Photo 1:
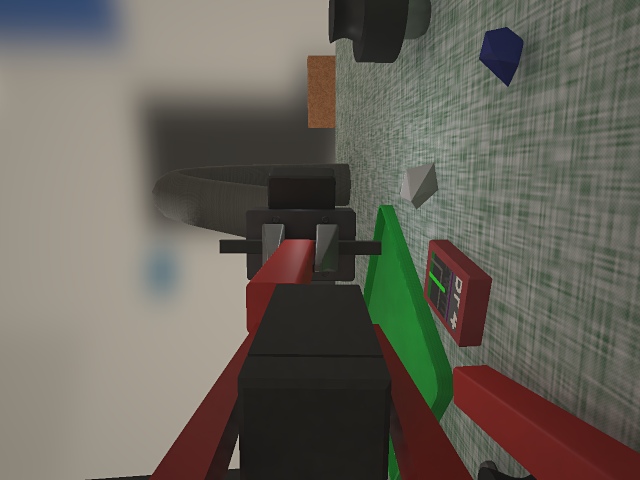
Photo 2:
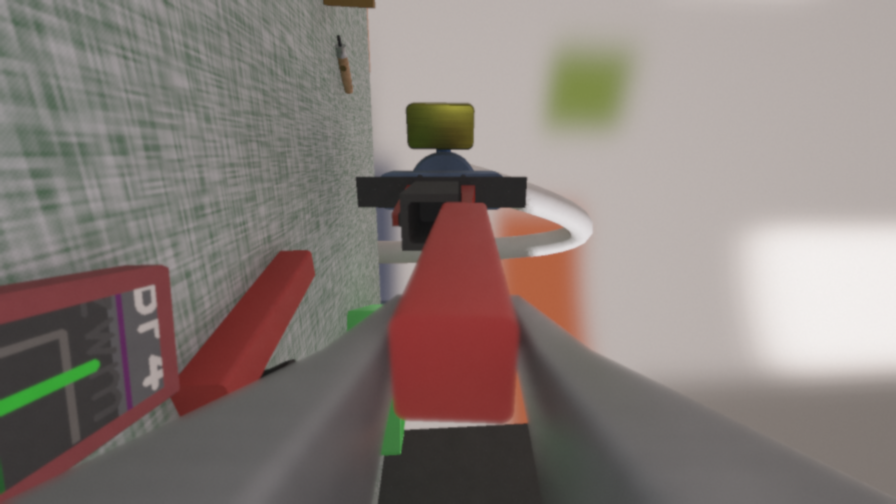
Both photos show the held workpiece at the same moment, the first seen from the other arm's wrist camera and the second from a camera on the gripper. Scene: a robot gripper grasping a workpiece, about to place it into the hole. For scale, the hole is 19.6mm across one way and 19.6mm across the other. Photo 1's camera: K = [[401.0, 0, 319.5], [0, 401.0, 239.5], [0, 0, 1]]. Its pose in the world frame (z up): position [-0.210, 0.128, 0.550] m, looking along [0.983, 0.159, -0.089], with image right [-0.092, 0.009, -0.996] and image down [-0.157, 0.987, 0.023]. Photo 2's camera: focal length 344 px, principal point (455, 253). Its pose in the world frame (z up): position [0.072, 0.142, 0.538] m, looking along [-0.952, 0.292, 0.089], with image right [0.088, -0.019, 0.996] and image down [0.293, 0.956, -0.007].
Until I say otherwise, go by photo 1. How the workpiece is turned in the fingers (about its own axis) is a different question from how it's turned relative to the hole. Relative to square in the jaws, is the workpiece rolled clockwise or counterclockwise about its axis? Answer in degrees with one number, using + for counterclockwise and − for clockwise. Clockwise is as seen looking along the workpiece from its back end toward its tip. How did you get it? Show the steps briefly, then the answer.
Across its tip, its midline runs from (246, 308) to (299, 309)
Square in the fingers, that would run from (246, 308) to (299, 309)
So it's rolled about 0°
=> 0
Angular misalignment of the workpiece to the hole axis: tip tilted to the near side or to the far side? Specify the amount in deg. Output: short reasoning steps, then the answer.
Tip at (273, 308)
50 mm back along its center line: (288, 275)
If it were straight, that would be at (285, 274)
The difference has a component of 0.3 px to the far side
At about 2.04 px/mm, that's 0.3 / 2.04 = 0.1 mm
Its back end leans asin(0.1 / 50) = 0° that way
=> 0 degrees
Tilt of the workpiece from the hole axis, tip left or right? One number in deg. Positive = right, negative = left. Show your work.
Tip at (273, 308)
50 mm back along its center line: (288, 275)
If it were straight, that would be at (285, 274)
The difference has a component of 3.4 px right
At about 2.11 px/mm, that's 3.4 / 2.11 = 1.6 mm
Its back end leans asin(1.6 / 50) = 2° that way, so its tip points left
=> -2
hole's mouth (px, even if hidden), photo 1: (317, 323)
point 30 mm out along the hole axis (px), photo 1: (318, 296)
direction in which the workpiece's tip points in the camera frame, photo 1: [-0.04, 0.15, -0.99]
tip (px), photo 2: (464, 224)
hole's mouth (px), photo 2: (429, 223)
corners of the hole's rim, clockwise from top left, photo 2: (407, 201), (450, 202), (450, 243), (409, 243)
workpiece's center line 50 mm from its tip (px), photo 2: (461, 262)
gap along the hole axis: 10.0 mm
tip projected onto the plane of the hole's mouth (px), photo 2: (463, 220)
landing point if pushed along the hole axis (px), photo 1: (269, 318)
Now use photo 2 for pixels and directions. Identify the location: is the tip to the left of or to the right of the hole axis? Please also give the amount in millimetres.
right, 15.8 mm
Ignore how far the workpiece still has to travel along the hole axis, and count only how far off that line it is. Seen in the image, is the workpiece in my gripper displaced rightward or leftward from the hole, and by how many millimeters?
Rightward, 15.8 mm
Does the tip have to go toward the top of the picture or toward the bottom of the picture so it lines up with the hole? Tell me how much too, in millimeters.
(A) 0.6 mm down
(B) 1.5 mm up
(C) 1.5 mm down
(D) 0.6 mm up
C
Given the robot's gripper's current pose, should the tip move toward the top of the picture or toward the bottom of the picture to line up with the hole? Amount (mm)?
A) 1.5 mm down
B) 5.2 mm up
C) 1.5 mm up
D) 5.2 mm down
A
